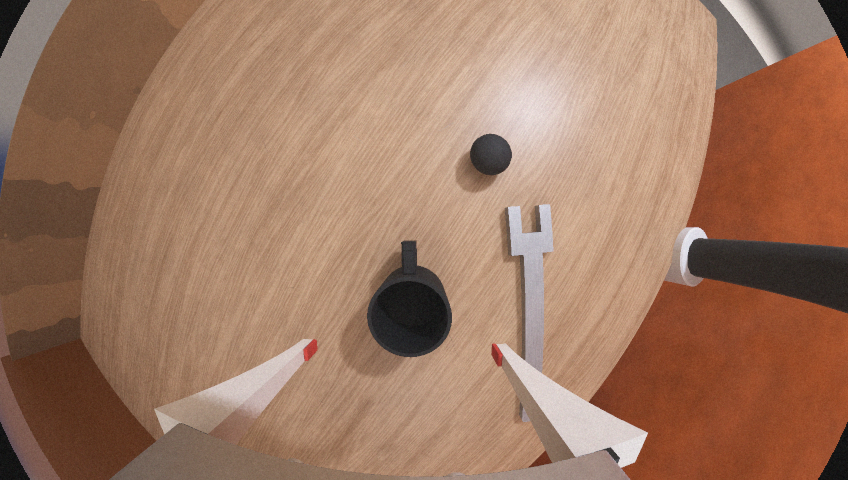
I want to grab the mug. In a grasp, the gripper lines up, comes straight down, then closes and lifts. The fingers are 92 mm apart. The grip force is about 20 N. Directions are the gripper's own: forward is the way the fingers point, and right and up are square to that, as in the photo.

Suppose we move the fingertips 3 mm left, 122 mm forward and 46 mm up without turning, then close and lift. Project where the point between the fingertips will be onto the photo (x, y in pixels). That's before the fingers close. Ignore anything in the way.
(409, 246)

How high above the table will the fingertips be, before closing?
50 mm

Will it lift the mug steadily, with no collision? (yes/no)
yes

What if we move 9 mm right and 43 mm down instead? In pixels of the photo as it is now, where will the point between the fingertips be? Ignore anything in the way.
(420, 416)

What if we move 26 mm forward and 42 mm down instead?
(406, 391)
